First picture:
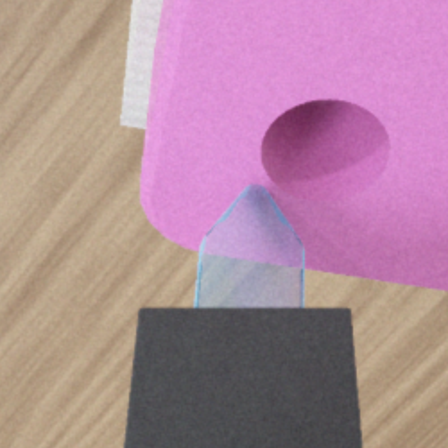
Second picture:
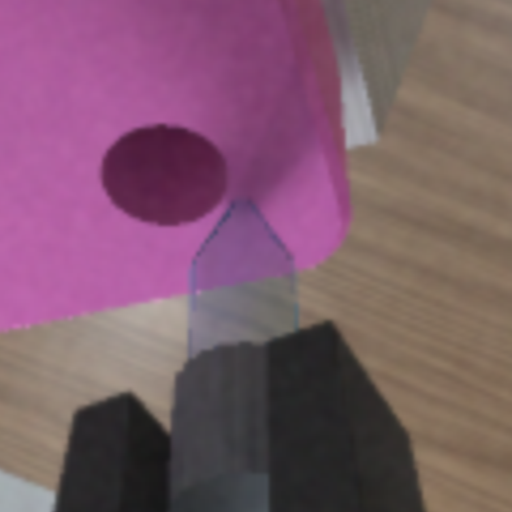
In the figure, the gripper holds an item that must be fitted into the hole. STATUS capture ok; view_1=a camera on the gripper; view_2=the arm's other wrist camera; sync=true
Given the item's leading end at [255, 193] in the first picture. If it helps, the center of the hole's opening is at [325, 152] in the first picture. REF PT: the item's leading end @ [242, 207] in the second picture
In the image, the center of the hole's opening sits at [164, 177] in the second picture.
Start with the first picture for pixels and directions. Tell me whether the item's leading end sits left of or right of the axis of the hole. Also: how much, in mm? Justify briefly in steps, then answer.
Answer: Leading end at [255, 193], hole at [325, 152]
Gap along the axis ≈ 0.2 mm
Pushed straight in, it lands at [255, 192]
Its miss has a component of 71.0 px left
Scale that way ≈ 10.26 px/mm
Offset = 71.0 / 10.26 = 6.9 mm
So: 6.9 mm left
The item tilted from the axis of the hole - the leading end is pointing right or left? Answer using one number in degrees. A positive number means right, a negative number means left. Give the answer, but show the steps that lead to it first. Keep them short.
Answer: Leading end at [255, 193]
10 mm back along its center line: [251, 263]
If it were straight, that would be at [255, 263]
The difference has a component of 3.5 px left
At about 10.71 px/mm, that's 3.5 / 10.71 = 0.3 mm
Its back end leans asin(0.3 / 10) = 2° that way, so its leading end points right
So: 2
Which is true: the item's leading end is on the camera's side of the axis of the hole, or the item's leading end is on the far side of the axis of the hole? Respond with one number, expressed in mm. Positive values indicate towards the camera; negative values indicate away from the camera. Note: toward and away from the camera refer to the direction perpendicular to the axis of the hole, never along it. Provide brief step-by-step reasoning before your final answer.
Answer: The first picture: leading end at [255, 193], hole at [325, 152]
The second picture: leading end at [242, 207], hole at [164, 177]
Let g be the gap along the axis, d the offset away from the first picture's camera, and s the offset to the right in the first picture
s ≈ -6.9 mm
In the first picture it looks 3.5 mm out along the axis: 0.62 g + 0.78 d + 0.04 s = 3.5
In the second picture it looks 2.3 mm out along the axis: 0.63 g - 0.46 d - 0.63 s = 2.3
Solving: g = 0.2 mm, d = 4.7 mm
So: -4.7
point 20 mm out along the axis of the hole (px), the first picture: [334, 300]
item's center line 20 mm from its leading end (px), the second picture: [244, 359]
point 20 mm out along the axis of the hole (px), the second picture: [152, 324]
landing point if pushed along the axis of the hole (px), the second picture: [242, 206]
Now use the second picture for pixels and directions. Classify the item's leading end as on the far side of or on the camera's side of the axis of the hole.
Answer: far side
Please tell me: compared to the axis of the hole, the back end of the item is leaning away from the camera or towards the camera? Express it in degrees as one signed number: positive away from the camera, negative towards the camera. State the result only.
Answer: 2
